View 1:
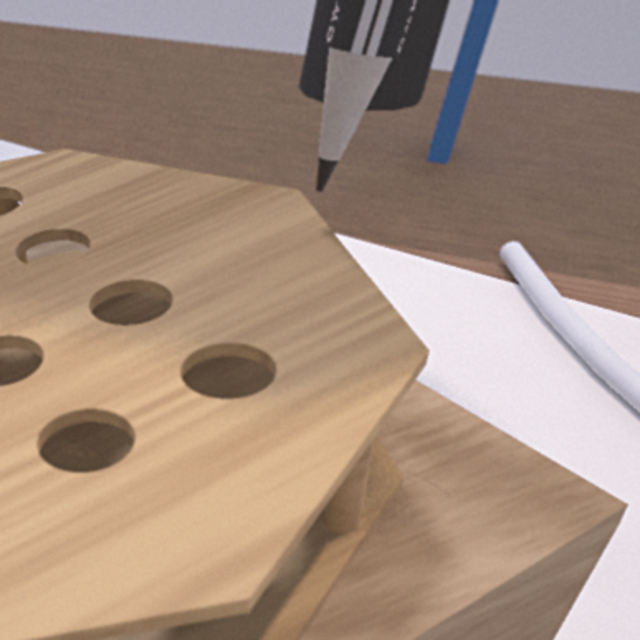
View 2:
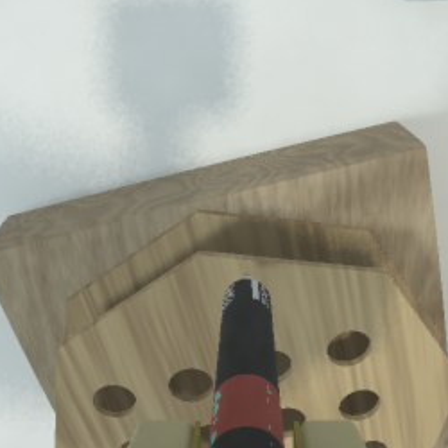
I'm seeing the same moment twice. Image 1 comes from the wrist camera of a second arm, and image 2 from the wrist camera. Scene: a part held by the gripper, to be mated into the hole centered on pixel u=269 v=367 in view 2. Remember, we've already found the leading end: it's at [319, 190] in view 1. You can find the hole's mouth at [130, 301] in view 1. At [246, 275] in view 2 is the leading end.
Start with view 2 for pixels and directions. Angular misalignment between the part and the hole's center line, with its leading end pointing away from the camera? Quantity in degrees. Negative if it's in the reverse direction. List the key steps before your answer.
If it were straight, the part would be seen about 33° from end-on
It's seen about 16° from end-on
Its rear end leans 33 - 16 = 17° toward the camera, so its leading end points away from the camera
Answer: 17

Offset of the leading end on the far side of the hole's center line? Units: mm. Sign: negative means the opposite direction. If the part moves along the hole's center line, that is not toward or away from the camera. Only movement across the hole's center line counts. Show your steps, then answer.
View 2: leading end at [246, 275], hole at [269, 367]
View 1: leading end at [319, 190], hole at [130, 301]
Let g be the gap along the axis, d the offset away from view 2's camera, and s the offset to the right in view 2
s ≈ -2.1 mm
In view 2 it looks -24.3 mm out along the axis: 0.65 g + 0.76 d + 0.01 s = -24.3
In view 1 it looks 14.9 mm out along the axis: 0.85 g - 0.25 d - 0.47 s = 14.9
Solving: g = 5.6 mm, d = -36.7 mm
Answer: -36.7

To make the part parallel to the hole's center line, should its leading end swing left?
yes

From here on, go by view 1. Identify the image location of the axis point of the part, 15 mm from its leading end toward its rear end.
[348, 92]

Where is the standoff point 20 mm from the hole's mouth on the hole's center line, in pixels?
[123, 180]

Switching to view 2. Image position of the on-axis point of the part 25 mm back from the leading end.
[246, 307]

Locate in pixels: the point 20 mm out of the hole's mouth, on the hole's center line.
[277, 414]

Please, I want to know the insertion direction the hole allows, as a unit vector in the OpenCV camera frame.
[-0.08, -0.47, 0.88]

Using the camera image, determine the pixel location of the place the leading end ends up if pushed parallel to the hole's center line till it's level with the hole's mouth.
[245, 264]

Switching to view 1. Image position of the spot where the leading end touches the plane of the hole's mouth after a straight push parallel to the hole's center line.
[316, 222]

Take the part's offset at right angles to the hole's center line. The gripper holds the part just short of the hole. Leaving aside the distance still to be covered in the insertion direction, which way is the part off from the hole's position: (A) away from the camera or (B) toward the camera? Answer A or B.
A

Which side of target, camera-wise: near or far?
Far.

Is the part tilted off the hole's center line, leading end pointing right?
no
